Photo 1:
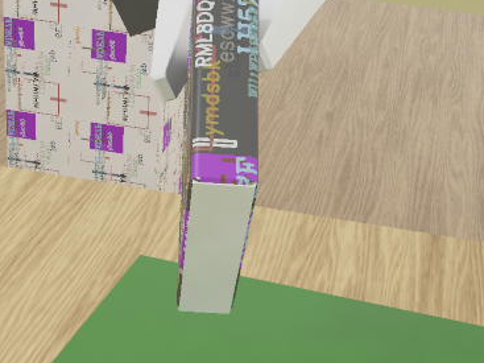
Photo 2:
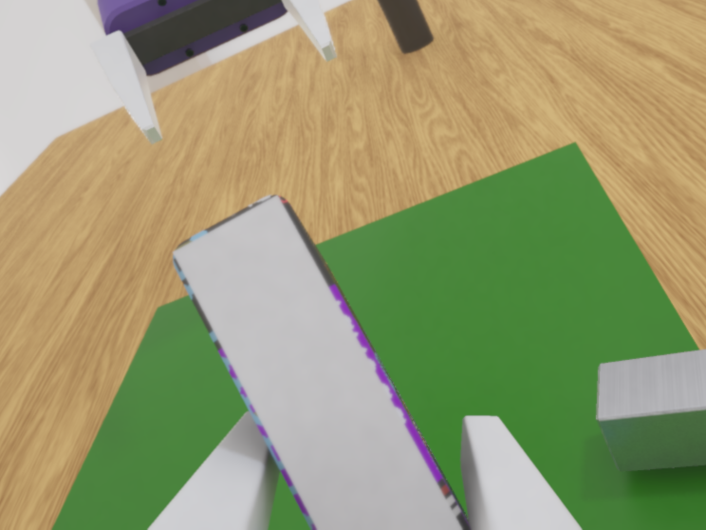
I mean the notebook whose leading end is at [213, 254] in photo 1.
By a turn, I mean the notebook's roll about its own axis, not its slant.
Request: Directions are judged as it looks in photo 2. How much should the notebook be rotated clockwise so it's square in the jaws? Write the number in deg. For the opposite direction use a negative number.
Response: 31.3
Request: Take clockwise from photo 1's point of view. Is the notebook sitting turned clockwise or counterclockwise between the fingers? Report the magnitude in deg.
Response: 31.3° clockwise
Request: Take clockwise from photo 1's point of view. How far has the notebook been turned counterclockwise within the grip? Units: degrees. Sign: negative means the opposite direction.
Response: -31.3
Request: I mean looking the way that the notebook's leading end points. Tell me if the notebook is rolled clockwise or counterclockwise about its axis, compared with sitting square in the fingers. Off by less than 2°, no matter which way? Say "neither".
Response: Counterclockwise
